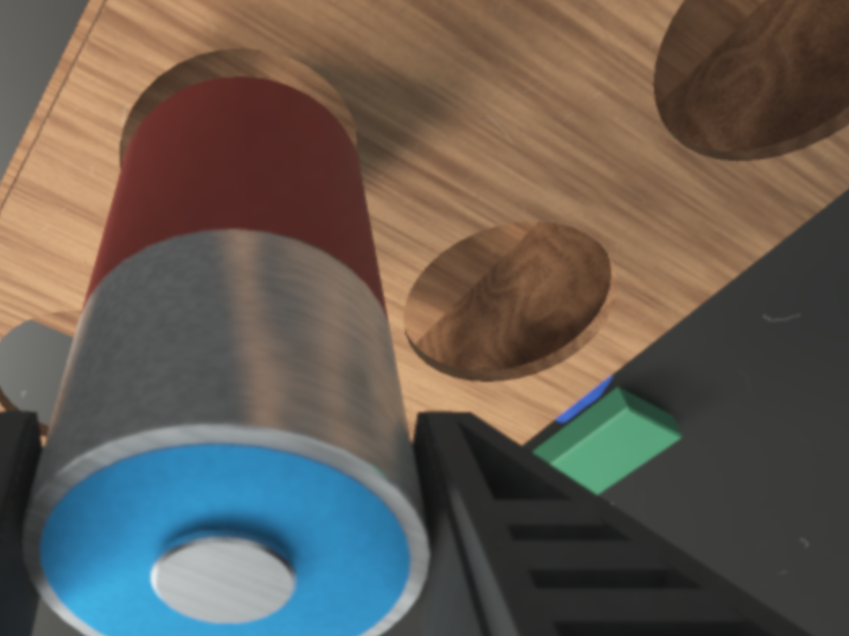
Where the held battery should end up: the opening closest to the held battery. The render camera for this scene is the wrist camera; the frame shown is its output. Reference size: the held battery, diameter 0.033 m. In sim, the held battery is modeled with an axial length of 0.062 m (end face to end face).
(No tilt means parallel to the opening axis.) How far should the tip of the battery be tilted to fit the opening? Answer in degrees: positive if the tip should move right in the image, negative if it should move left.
-2°
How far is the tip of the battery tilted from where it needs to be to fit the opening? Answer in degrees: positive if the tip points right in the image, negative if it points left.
+2°
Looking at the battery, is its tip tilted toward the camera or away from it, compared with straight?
away
